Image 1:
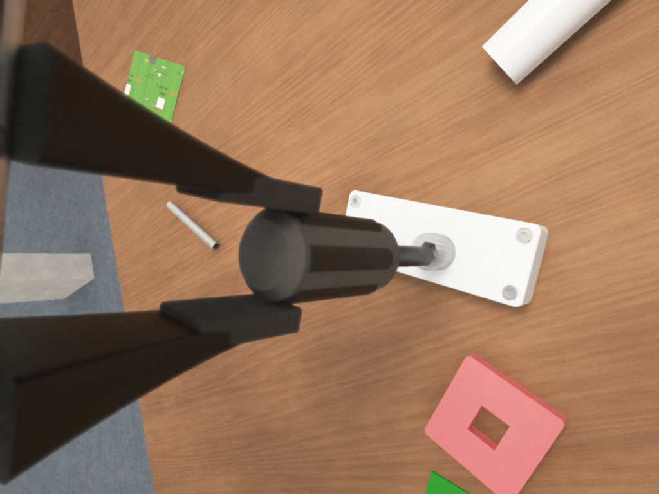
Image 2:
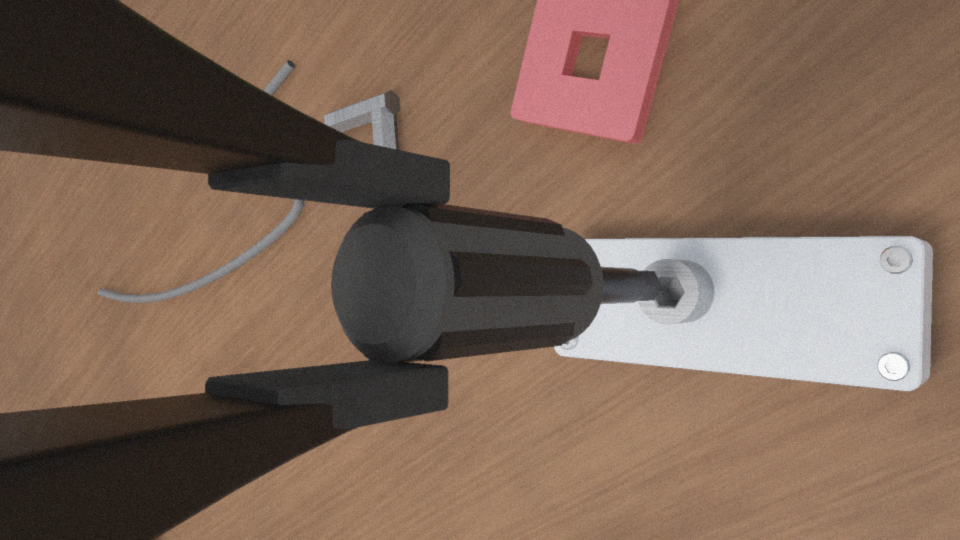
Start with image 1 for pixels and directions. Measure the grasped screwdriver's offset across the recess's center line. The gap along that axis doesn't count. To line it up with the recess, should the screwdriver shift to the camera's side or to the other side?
the other side
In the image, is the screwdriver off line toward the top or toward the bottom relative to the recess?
Toward the bottom
